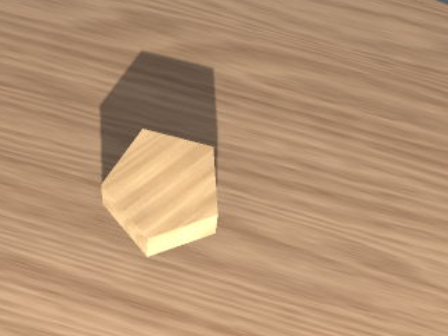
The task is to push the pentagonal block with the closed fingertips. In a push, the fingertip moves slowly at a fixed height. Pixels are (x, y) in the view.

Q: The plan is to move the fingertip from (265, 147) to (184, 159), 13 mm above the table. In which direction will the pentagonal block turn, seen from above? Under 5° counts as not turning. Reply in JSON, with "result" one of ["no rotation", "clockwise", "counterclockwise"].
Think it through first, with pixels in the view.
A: In the view, it goes mostly left.
The center of mass is at (164, 191).
The push's line passes above the center of mass.
Pushing left, above the center of mass, turns it counterclockwise.
Answer: {"result": "counterclockwise"}
